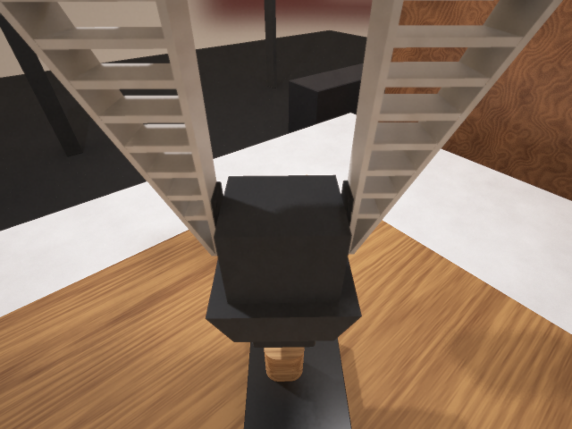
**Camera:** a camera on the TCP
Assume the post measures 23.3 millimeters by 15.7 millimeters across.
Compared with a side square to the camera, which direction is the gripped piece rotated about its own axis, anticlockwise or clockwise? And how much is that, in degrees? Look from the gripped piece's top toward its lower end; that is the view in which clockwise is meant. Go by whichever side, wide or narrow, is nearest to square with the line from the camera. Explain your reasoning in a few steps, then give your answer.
Across its lower end, its midline runs from (254, 326) to (313, 325)
Square to the camera, that would run from (254, 326) to (313, 325)
So it's rolled about 0°
=> 0°
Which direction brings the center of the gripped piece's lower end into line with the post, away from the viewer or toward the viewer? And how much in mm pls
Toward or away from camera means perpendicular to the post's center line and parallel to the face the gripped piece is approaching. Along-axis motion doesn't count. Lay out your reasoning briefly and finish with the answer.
Lower end at (283, 325), post at (284, 345)
Gap along the axis ≈ 21.4 mm
Pushed straight on, it lands at (284, 345)
Its miss has a component of 0.0 px away from the viewer
Scale that way ≈ 1.69 px/mm
Offset = 0.0 / 1.69 = 0.0 mm
=> 0.0 mm
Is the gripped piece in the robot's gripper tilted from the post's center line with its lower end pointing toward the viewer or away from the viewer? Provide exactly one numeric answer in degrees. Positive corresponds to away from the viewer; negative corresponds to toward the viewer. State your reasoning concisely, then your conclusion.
If it were straight, the gripped piece would be seen about 30° from end-on
It's seen about 30° from end-on
Its top leans 30 - 30 = 0°
=> 0
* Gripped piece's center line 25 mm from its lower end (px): (283, 297)
